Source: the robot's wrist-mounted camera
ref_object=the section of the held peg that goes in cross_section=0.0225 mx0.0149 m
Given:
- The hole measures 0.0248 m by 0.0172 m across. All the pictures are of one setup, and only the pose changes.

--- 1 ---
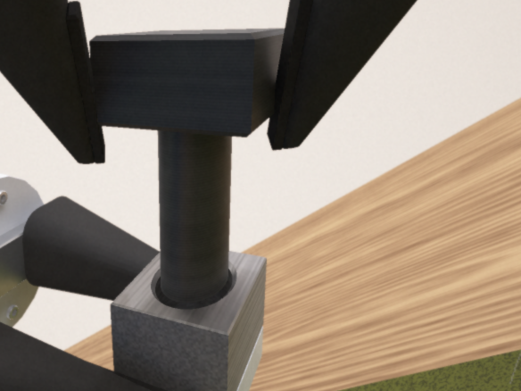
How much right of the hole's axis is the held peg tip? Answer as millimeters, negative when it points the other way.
0.1

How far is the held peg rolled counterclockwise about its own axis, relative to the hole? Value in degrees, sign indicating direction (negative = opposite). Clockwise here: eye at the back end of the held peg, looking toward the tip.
0.0

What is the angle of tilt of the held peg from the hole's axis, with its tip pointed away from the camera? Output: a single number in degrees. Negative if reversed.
0.0

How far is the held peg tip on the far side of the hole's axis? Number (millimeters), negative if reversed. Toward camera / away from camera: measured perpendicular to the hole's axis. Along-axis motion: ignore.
0.0

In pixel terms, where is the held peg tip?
(195, 277)

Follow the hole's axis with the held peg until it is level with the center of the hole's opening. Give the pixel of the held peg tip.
(195, 278)

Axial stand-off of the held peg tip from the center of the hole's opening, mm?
0.2 mm

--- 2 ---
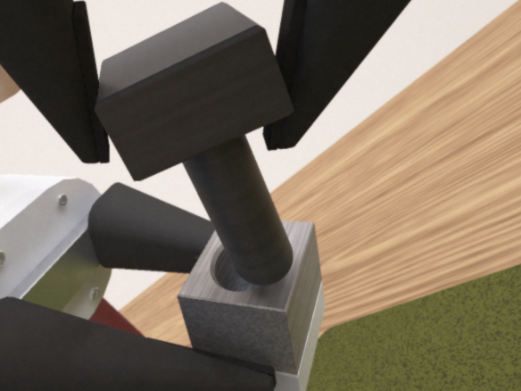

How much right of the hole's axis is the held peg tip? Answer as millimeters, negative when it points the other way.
3.1

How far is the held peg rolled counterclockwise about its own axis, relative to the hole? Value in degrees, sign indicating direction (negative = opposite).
29.7

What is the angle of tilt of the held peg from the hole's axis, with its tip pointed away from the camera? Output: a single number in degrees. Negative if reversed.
3.3

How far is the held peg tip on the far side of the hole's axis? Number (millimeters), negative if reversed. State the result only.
-4.9

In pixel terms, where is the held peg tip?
(260, 253)

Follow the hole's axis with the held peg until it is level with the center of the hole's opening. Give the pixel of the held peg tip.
(263, 266)

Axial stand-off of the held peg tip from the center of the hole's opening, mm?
4.1 mm

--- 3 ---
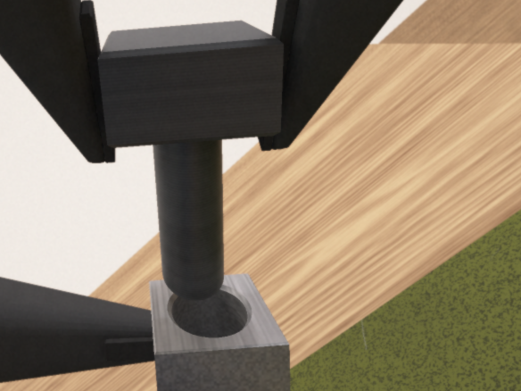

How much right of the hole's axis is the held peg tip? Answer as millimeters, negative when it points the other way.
-3.3

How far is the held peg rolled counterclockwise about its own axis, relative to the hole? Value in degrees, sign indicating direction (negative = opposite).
-1.3

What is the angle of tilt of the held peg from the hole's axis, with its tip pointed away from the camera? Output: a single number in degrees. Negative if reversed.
12.0

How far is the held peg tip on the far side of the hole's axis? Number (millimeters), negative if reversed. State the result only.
6.5

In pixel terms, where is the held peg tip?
(192, 270)

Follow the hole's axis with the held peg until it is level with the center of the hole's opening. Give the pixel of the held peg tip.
(194, 294)

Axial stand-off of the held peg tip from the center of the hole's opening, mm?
6.2 mm

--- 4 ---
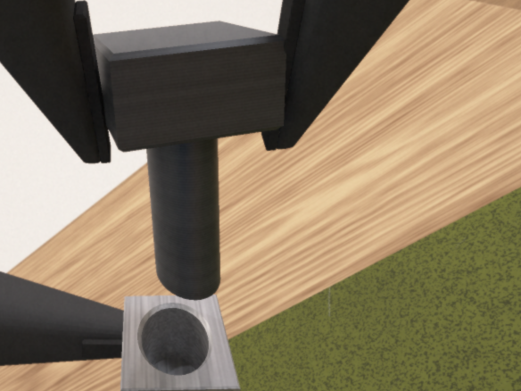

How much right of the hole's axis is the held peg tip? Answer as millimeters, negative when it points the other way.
2.9

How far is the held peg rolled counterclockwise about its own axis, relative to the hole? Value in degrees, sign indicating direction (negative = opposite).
11.5

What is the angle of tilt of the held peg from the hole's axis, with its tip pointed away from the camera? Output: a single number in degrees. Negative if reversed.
2.0

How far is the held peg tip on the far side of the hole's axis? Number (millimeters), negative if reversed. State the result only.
1.3

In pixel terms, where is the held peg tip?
(187, 271)

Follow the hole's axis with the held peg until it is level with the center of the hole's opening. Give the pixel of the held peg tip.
(186, 332)

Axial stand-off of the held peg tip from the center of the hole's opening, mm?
18.4 mm

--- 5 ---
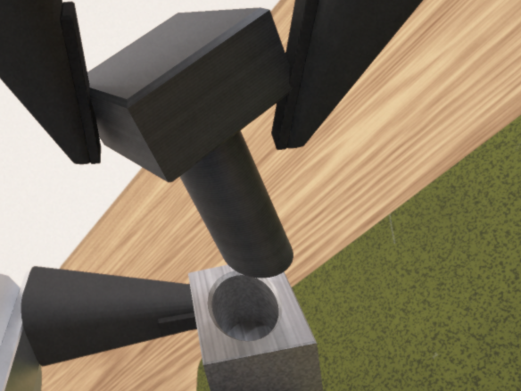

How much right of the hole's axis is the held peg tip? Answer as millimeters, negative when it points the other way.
5.4

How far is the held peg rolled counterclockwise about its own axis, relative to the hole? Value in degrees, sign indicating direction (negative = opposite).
26.1

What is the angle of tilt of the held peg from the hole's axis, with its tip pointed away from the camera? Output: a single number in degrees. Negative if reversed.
4.6

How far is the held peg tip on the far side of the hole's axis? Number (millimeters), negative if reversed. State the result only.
-0.6

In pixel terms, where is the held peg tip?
(255, 250)

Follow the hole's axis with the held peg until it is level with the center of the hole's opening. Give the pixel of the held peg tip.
(264, 301)

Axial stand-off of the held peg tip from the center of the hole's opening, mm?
16.7 mm

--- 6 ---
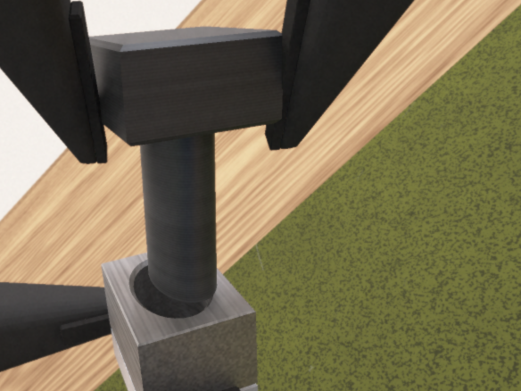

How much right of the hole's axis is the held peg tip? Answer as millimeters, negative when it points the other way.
2.9

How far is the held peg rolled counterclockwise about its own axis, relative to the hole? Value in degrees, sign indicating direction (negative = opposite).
2.3

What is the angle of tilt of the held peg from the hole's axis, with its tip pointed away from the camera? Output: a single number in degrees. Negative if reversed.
-0.9

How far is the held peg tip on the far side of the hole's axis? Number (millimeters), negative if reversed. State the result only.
0.5

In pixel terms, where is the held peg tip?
(181, 276)

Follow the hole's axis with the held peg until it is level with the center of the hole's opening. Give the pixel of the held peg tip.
(182, 282)

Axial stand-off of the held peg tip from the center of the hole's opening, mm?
1.7 mm

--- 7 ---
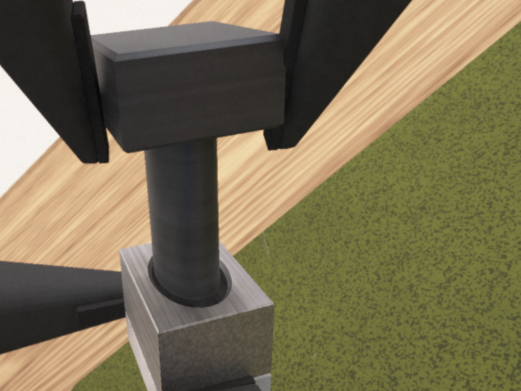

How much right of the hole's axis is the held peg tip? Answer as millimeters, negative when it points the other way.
-0.6

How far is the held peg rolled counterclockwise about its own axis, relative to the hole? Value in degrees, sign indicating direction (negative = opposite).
-0.3

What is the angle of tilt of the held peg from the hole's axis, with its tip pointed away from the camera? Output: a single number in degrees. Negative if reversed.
0.3

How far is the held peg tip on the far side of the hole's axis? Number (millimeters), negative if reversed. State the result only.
0.3

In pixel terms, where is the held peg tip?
(185, 271)

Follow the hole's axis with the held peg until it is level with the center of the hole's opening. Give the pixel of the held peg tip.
(185, 272)

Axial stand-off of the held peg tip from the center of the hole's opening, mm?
0.2 mm

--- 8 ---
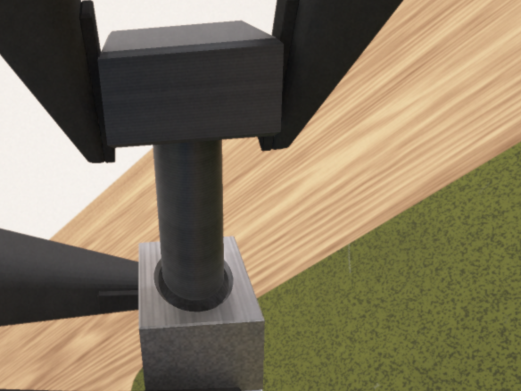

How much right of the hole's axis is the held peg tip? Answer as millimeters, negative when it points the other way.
0.0

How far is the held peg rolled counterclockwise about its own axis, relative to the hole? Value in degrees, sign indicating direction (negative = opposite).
0.0

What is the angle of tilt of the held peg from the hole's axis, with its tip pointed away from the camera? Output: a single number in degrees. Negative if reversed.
0.0

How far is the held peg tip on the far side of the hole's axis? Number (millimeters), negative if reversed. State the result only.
0.0

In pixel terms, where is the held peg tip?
(192, 270)

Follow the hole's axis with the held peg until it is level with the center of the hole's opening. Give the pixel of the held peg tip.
(192, 275)

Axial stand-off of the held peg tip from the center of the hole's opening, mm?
1.3 mm
